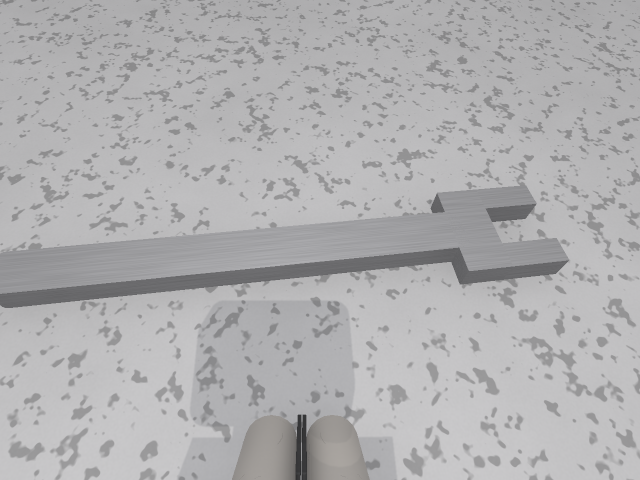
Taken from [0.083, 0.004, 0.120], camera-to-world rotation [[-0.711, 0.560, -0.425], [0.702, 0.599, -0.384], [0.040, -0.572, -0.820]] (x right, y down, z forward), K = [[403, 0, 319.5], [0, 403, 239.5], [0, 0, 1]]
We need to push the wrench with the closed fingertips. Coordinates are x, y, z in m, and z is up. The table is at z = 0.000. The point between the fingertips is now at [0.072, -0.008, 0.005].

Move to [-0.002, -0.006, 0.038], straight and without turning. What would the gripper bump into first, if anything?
Nothing

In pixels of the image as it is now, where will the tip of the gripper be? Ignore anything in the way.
[511, 216]

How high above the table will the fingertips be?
0.038 m

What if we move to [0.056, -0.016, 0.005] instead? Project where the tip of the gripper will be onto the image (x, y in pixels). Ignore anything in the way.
[322, 377]

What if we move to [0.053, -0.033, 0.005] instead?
[290, 330]

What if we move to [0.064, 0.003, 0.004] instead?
[352, 452]
